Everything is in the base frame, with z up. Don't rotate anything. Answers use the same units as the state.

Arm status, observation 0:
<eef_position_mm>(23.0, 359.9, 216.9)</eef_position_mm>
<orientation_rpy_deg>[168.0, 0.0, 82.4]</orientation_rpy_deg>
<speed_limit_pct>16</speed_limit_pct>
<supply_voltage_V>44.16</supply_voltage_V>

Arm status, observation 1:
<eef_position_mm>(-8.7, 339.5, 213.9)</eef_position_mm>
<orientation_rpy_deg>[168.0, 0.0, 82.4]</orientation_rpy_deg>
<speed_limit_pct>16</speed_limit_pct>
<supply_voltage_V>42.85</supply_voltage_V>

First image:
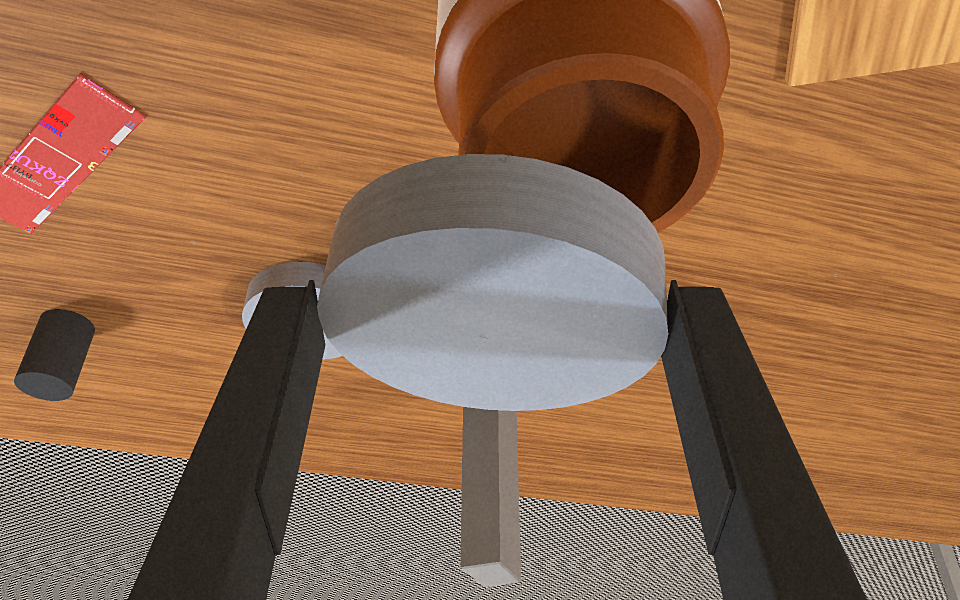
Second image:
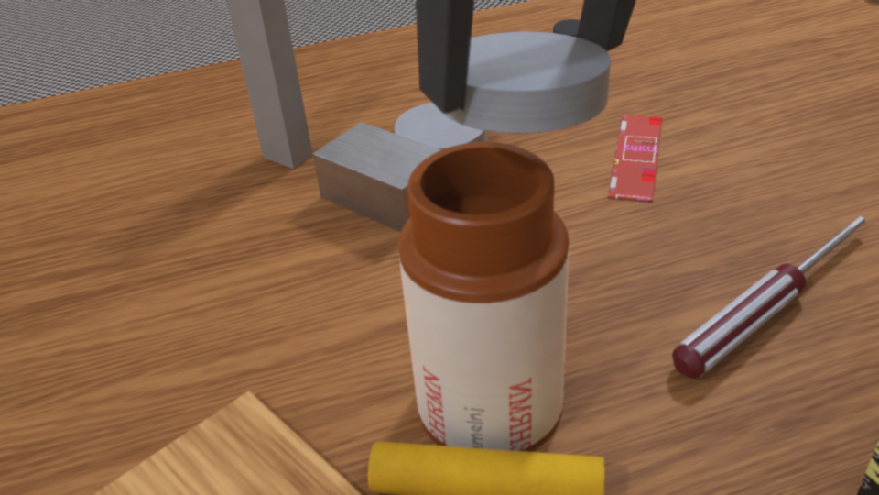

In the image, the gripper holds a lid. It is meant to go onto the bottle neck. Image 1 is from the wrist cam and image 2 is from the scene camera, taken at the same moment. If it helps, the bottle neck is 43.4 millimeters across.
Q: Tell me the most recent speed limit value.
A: 16%
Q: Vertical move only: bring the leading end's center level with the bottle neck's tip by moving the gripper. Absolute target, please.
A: (-8.7, 339.5, 193.0)
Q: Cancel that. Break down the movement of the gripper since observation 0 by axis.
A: (-31.7, -20.4, -3.0)
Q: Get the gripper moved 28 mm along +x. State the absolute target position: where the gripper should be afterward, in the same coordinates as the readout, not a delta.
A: (19.3, 339.5, 213.9)
